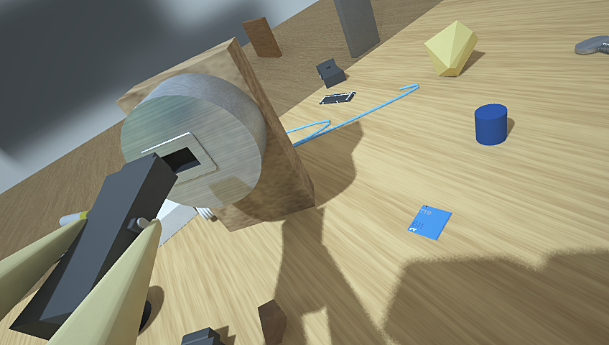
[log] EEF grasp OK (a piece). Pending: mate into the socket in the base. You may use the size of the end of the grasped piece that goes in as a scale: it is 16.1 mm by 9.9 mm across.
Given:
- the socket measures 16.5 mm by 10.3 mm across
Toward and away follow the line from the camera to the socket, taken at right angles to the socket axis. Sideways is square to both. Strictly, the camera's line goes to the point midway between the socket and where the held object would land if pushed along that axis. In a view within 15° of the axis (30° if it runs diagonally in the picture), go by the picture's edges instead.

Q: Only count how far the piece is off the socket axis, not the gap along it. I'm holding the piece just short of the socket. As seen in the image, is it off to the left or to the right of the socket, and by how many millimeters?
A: To the left, 10 mm
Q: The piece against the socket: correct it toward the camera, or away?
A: away
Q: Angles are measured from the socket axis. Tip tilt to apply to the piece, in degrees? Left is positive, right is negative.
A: -5°
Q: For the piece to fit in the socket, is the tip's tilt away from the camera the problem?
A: No
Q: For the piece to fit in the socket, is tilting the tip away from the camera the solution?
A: Yes
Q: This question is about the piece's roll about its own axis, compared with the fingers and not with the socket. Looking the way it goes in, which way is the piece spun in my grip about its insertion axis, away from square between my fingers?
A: Counterclockwise
